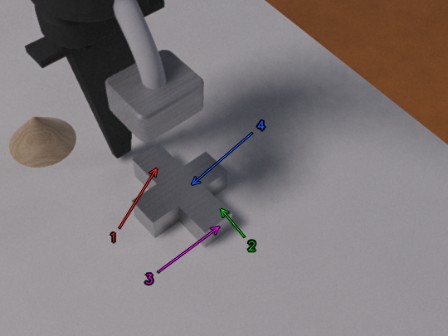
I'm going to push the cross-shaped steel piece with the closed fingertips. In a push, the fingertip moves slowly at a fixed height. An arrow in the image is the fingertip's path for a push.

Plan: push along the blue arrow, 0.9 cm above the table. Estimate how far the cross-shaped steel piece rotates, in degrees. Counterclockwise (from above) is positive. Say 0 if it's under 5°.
0
